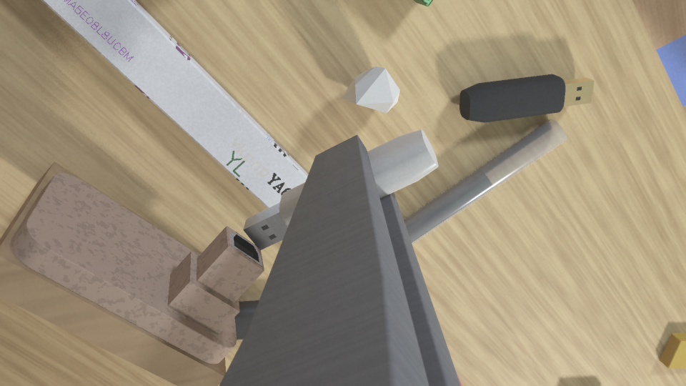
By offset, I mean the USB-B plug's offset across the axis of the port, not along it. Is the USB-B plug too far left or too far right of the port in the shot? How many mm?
Left, 1 mm
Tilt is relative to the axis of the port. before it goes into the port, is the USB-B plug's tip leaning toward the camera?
no
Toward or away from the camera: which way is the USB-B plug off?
Away from the camera
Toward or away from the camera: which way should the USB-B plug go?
Toward the camera
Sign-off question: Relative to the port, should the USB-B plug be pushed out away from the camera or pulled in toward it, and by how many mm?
In toward the camera, 4 mm
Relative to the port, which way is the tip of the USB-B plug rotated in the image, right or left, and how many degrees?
Left, 20 degrees
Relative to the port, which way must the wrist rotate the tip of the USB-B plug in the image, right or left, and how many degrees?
Right, 20 degrees
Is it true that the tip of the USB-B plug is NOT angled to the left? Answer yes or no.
no
